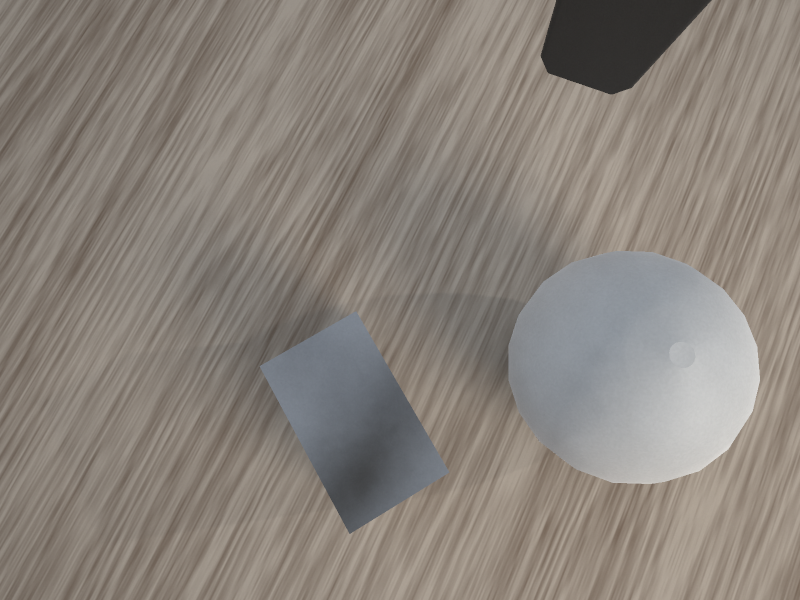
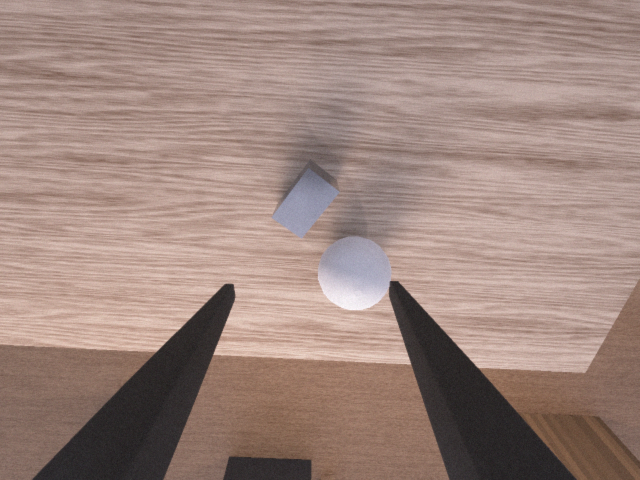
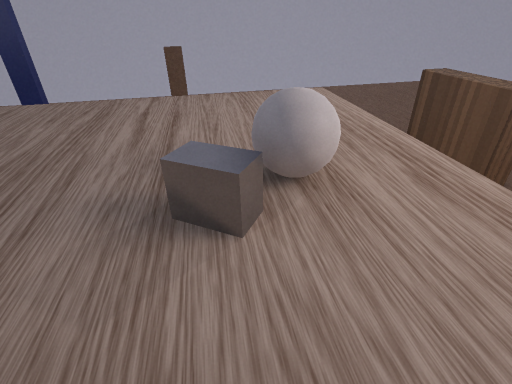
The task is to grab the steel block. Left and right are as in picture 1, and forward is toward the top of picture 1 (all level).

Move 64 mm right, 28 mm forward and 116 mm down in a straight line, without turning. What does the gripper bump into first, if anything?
The ball
